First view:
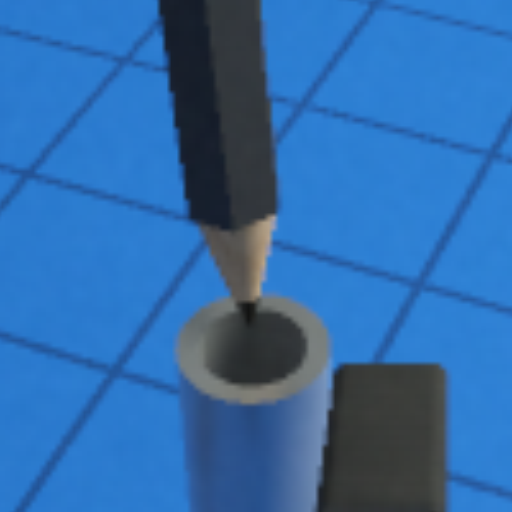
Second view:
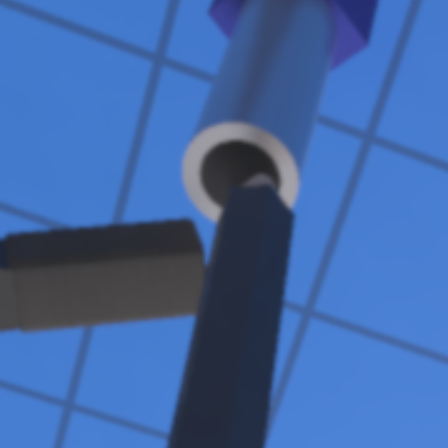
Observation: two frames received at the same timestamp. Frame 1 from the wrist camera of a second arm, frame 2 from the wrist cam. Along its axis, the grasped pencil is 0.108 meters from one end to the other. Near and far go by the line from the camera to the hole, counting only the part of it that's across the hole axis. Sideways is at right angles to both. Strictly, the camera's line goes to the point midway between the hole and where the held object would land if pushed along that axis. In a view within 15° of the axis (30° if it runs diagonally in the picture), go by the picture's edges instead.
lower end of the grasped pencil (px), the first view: (249, 322)
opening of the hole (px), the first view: (252, 346)
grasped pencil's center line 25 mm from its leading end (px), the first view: (217, 65)
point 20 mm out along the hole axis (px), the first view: (246, 156)
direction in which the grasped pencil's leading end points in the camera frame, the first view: [0.02, 0.73, 0.68]
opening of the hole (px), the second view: (240, 177)
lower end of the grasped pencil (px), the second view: (263, 175)
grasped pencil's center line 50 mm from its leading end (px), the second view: (227, 382)
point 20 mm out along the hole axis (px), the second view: (212, 263)
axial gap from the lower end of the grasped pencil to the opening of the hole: 0.2 mm
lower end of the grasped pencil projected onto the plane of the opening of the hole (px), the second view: (264, 174)
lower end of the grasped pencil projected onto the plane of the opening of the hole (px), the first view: (249, 323)
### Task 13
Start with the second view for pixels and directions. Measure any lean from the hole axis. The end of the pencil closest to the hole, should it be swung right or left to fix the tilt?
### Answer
It should be swung right.
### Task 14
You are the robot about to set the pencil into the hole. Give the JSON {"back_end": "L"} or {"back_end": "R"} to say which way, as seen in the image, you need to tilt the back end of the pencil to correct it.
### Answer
{"back_end": "L"}
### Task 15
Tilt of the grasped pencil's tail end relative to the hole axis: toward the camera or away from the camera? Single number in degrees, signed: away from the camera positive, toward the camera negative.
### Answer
-6
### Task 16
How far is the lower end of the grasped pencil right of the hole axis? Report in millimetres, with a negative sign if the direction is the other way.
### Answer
2.3
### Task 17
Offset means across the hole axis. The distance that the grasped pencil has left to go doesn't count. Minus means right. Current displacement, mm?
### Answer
-2.3 mm
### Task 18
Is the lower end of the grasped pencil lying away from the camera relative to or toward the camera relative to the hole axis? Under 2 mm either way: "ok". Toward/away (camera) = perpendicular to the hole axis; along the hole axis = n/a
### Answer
ok
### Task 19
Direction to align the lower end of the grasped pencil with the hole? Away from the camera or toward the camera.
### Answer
away
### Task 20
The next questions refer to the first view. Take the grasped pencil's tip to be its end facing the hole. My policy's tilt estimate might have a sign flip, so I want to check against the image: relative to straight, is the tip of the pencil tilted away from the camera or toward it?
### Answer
The tip is tilted toward the camera.
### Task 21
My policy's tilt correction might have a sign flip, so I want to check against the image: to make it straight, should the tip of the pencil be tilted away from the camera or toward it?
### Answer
The tip should be tilted away from the camera.
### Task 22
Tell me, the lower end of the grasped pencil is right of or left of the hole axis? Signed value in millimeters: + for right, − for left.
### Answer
-0.2
